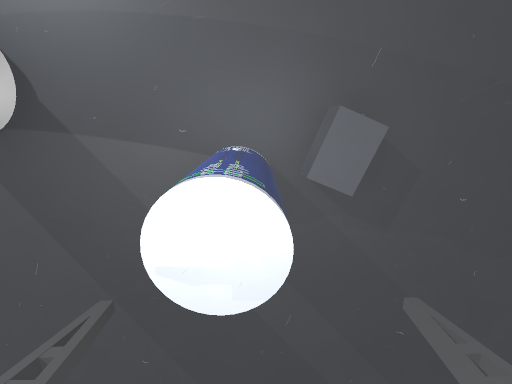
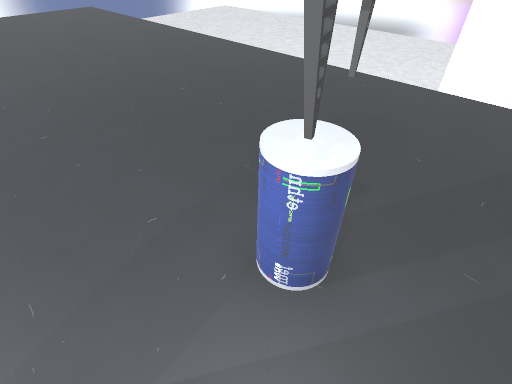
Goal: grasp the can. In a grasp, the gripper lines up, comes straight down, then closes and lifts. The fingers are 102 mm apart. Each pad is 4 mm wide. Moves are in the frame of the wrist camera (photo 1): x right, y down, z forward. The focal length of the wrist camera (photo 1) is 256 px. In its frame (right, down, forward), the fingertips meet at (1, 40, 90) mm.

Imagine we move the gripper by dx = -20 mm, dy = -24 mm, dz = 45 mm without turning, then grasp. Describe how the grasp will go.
It's held firmly, and lifts cleanly.

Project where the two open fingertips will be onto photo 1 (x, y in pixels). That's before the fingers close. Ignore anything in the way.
(123, 222) and (316, 220)

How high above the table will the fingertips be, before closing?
95 mm

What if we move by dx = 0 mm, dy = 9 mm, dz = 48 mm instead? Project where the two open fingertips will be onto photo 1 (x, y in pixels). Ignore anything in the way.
(163, 283) and (352, 281)

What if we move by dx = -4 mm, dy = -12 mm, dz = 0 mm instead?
(103, 272) and (392, 269)
